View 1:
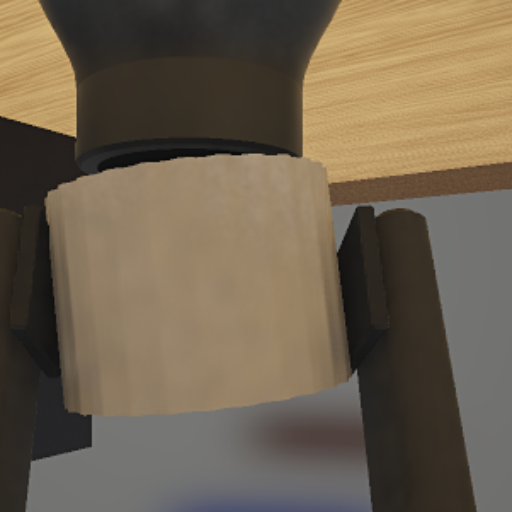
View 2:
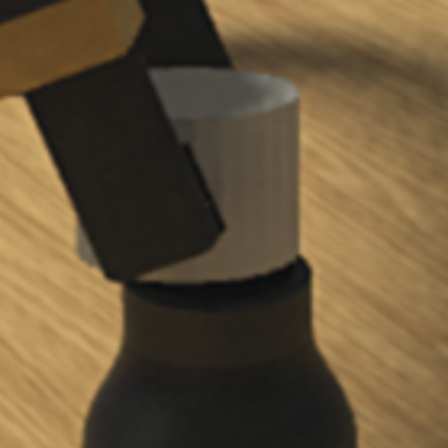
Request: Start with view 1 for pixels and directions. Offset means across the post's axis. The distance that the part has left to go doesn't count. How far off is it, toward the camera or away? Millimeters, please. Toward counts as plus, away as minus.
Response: +5.5 mm
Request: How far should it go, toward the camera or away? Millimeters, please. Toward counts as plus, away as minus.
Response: -5.5 mm
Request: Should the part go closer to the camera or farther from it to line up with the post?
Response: Farther
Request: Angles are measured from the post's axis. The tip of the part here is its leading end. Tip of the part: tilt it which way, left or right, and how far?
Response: 6° to the right
